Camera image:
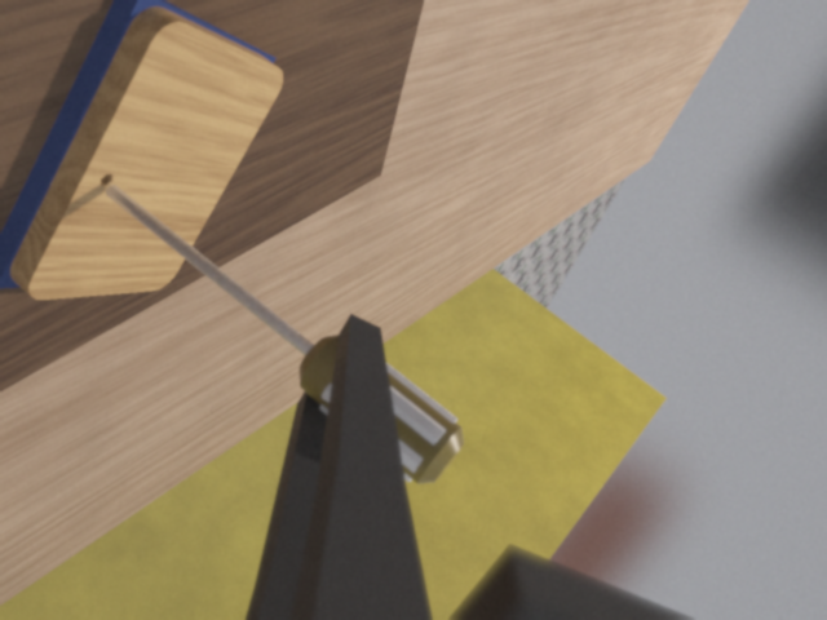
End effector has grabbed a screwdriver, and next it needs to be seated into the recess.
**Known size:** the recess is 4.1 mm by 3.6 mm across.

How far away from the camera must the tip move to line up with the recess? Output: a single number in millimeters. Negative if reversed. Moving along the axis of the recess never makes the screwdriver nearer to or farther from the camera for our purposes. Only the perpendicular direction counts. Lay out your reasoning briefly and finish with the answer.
Tip at (110, 189), recess at (106, 180)
Gap along the axis ≈ 1.8 mm
Pushed straight in, it lands at (105, 185)
Its miss has a component of 2.8 px further from the camera
Scale that way ≈ 2.33 px/mm
Offset = 2.8 / 2.33 = 1.2 mm
Final answer: -1.2
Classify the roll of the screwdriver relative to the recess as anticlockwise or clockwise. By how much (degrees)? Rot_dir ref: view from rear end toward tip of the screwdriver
Can't tell exactly from this view: probably between 21° clockwise and 14° anticlockwise. A closer look or another angle would help.
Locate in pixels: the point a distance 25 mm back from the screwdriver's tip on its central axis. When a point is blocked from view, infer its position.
(175, 242)
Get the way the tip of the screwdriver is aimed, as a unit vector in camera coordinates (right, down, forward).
[-0.78, -0.59, 0.21]
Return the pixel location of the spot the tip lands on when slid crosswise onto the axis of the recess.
(111, 184)
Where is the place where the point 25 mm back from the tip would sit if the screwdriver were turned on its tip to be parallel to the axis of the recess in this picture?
(175, 242)
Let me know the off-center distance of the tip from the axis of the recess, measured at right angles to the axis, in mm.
1.8 mm
